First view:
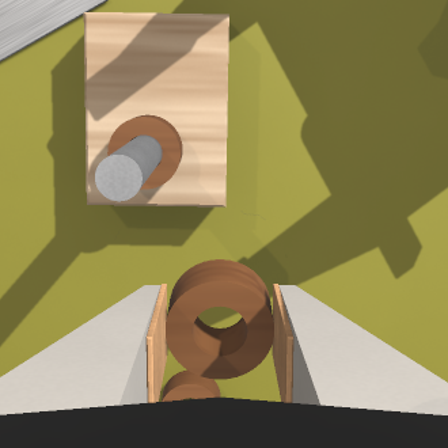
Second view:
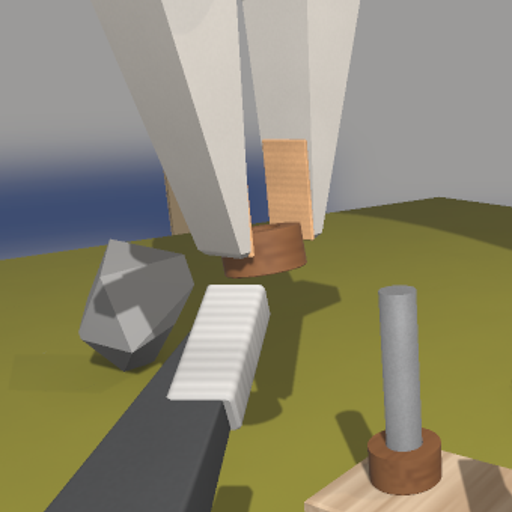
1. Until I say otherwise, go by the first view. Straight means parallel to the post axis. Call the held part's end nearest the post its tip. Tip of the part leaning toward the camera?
Yes

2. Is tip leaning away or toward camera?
toward

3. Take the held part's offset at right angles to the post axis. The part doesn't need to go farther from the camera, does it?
No, it doesn't.

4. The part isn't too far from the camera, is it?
Yes, it is.

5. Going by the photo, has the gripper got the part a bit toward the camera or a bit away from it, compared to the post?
A bit away from the camera, 18.2 mm.

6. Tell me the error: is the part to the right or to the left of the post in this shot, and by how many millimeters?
To the right, 29.6 millimeters

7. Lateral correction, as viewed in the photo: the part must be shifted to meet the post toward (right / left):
Left
